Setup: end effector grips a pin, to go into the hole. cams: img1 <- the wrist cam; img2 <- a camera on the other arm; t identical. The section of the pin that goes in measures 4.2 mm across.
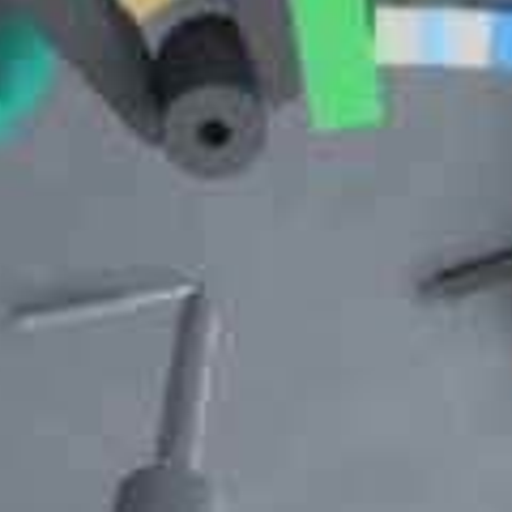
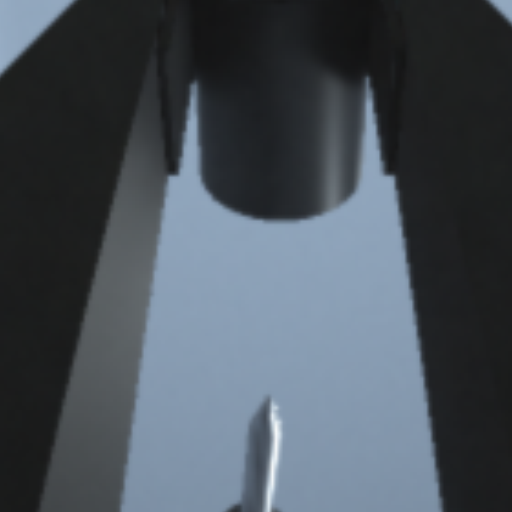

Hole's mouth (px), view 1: [213, 133]
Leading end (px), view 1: [201, 282]
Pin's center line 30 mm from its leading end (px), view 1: [174, 473]
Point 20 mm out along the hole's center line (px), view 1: [214, 206]
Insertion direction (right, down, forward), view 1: [0.04, -0.72, 0.69]
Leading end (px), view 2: [268, 397]
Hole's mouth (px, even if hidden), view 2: [281, 171]
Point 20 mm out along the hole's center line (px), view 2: [281, 309]
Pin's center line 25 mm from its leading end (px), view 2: [256, 499]
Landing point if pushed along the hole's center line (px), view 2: [265, 175]
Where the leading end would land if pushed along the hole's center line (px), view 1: [202, 134]
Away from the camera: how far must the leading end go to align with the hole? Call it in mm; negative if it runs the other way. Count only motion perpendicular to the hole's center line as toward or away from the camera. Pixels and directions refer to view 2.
+0.5
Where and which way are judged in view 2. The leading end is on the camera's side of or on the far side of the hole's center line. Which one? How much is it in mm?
Camera's side, 0.5 mm
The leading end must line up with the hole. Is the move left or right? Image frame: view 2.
Right
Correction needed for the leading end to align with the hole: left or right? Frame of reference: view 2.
Right
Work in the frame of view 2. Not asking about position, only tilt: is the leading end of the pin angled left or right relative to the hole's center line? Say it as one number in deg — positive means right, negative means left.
+4
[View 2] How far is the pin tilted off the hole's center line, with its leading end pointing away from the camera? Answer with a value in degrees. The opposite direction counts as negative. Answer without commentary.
+2
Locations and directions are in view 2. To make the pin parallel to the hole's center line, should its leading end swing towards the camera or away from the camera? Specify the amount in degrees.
Towards, 2°
